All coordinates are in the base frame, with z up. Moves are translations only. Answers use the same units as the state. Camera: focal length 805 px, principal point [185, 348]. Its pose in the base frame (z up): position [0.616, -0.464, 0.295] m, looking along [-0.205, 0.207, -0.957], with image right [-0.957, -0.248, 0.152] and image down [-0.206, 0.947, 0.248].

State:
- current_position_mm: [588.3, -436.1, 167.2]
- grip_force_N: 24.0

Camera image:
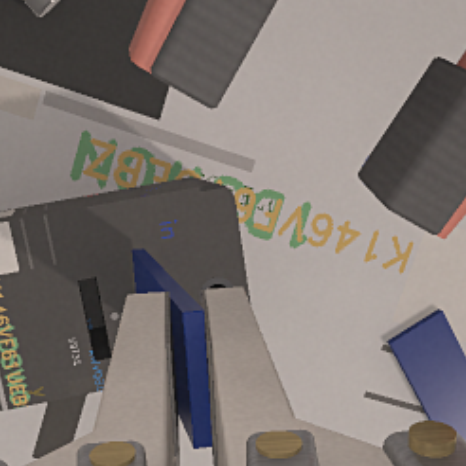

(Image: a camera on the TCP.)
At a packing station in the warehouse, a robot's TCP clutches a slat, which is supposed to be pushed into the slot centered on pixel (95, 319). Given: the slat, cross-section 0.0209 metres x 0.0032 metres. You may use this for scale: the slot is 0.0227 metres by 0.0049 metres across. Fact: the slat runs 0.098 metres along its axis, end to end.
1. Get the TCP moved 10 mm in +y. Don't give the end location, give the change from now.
[0.0, 10.0, 0.0]

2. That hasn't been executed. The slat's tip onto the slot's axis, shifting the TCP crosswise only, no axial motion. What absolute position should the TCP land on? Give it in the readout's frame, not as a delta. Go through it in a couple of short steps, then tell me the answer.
Now at [588.3, -436.1, 167.2]
Move by [9.7, 11.6, 0.0]
x: 588.3 + 9.7 = 598.0
y: -436.1 + 11.6 = -424.5
z: 167.2 + 0.0 = 167.2
Answer: [598.0, -424.5, 167.2]
